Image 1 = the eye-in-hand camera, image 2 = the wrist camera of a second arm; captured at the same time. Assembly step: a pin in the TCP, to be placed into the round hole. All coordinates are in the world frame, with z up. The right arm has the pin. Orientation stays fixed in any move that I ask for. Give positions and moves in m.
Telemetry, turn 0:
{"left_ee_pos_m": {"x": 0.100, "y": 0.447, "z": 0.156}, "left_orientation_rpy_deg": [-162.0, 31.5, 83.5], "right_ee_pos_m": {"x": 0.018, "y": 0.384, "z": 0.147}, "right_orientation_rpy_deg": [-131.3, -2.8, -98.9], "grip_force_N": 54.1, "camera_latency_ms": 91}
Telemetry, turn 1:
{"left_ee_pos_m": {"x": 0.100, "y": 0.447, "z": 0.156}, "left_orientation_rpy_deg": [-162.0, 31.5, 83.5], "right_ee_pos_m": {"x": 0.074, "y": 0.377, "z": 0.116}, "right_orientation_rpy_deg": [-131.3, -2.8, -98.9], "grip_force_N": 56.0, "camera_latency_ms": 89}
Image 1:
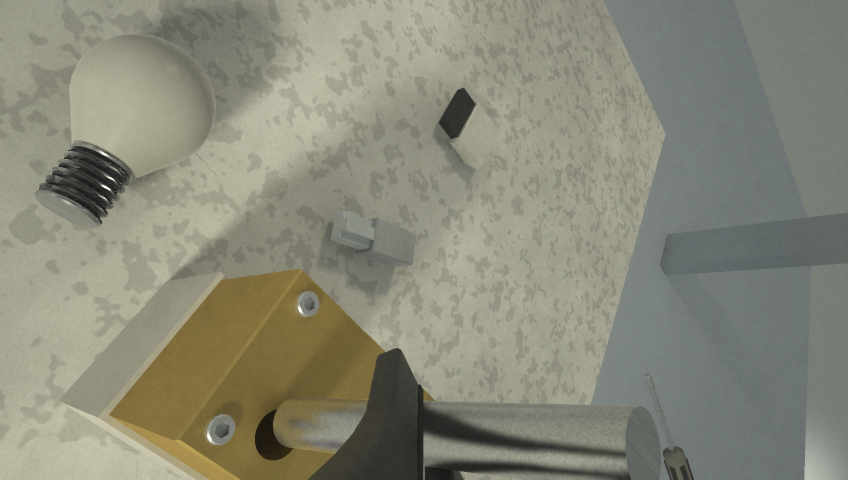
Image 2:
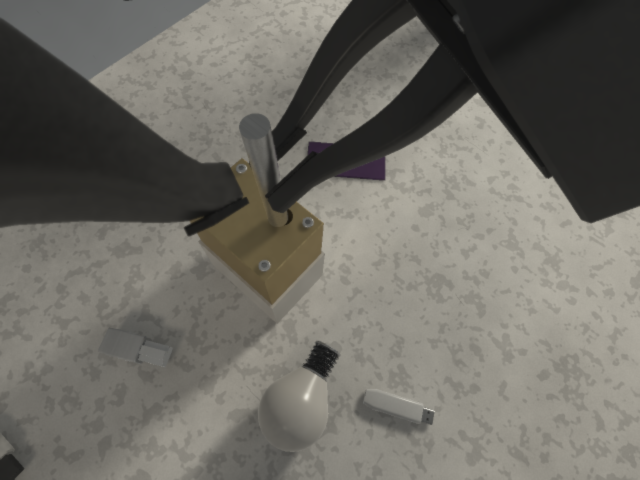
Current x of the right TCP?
0.074
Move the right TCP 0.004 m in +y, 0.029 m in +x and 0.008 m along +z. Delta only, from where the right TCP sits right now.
{"x": 0.029, "y": 0.004, "z": 0.008}
